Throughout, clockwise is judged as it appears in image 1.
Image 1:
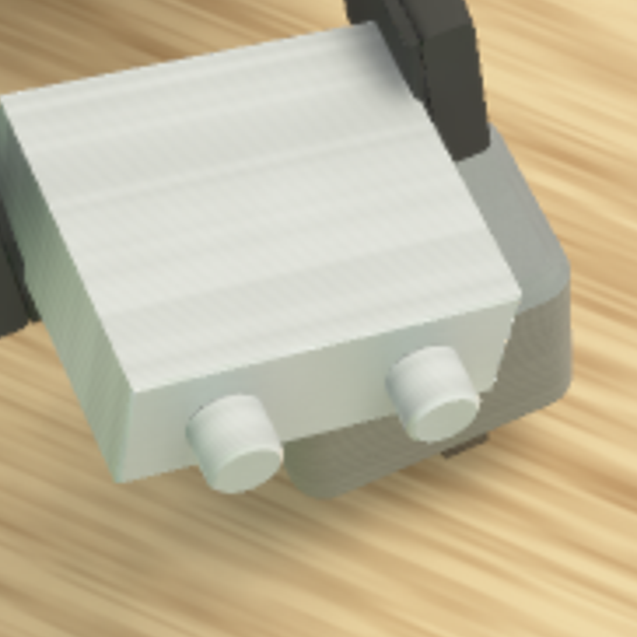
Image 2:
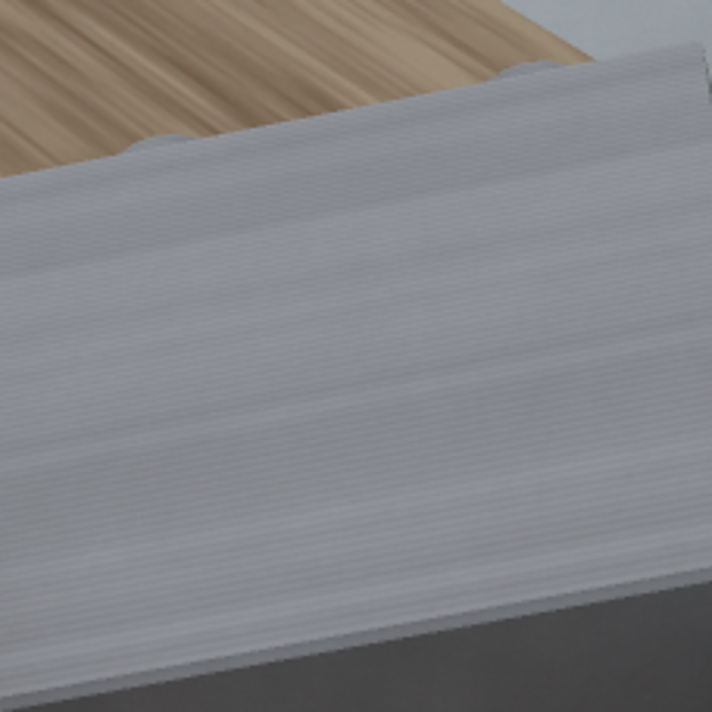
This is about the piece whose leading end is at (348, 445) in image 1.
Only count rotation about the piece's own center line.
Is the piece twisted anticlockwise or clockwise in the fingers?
clockwise
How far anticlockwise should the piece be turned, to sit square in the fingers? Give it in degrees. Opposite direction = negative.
16
